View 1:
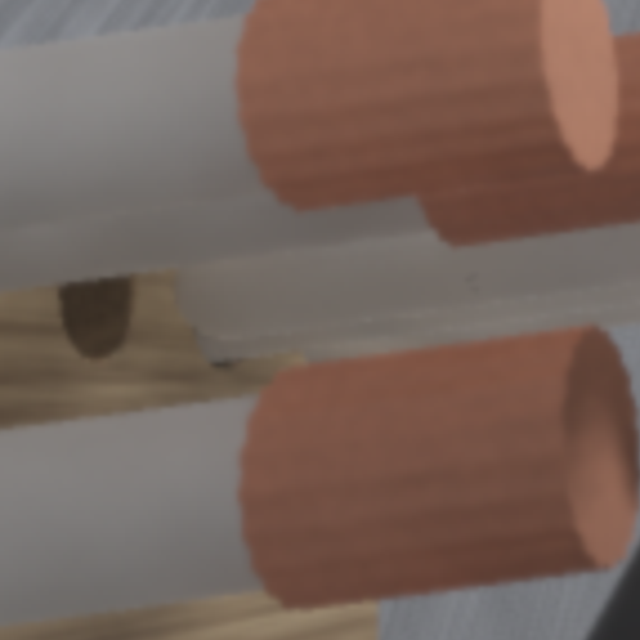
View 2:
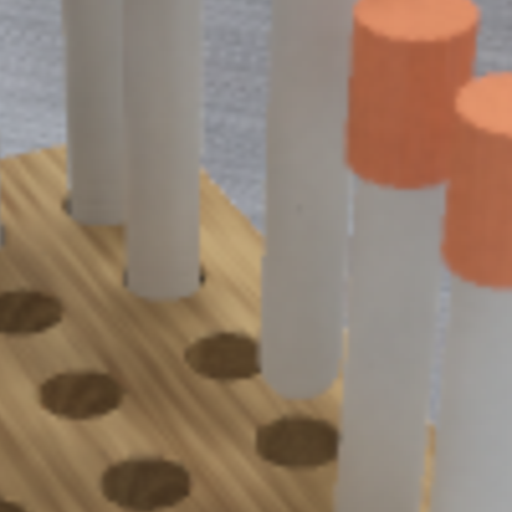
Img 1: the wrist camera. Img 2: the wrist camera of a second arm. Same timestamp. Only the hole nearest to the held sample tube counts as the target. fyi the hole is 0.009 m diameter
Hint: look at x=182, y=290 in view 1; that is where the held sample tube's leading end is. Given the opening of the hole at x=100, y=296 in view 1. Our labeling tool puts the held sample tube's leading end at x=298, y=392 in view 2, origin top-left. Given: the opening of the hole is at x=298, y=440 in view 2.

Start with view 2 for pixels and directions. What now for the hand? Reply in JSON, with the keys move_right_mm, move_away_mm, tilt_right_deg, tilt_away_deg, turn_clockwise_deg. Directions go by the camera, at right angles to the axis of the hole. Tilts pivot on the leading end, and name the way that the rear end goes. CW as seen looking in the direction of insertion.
{"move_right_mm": 0.2, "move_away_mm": 0.3, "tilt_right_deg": 0, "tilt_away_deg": 0, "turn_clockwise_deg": 0}
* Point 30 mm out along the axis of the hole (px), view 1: x=508, y=240
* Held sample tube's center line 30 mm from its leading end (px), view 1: x=591, y=233
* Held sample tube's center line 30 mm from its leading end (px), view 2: x=312, y=113
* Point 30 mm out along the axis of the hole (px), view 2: x=310, y=170
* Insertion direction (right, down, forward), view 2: [0.00, 0.71, 0.70]
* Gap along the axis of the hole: 6 mm
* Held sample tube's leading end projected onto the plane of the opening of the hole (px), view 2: x=296, y=442
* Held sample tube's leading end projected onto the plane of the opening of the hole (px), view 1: x=101, y=301
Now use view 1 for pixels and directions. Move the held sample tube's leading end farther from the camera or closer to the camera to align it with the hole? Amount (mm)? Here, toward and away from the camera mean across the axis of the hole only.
0 mm
